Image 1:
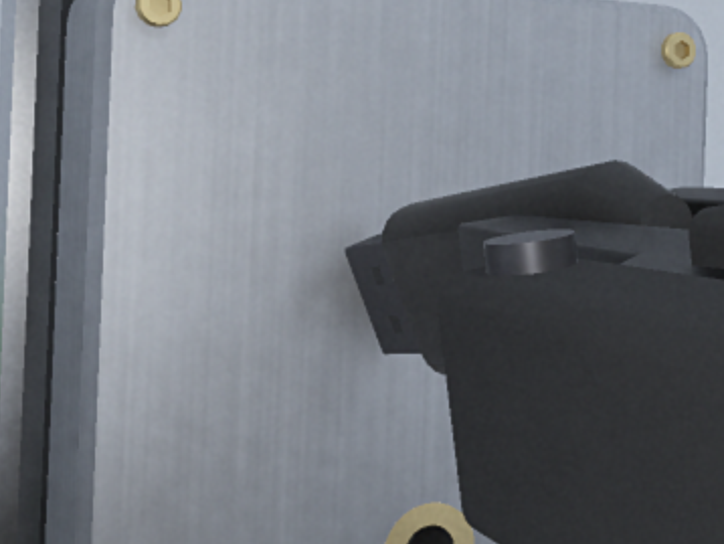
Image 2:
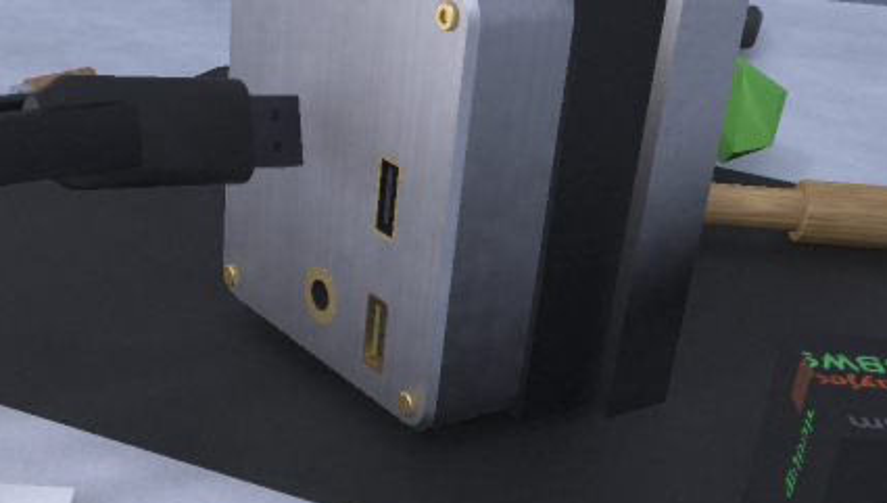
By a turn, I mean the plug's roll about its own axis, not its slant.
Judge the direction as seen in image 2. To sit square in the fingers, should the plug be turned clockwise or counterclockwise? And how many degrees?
clockwise, 12 deg

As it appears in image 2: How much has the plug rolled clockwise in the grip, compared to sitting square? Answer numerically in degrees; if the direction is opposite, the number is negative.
-12

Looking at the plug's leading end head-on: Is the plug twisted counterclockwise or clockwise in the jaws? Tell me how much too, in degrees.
clockwise, 12 deg
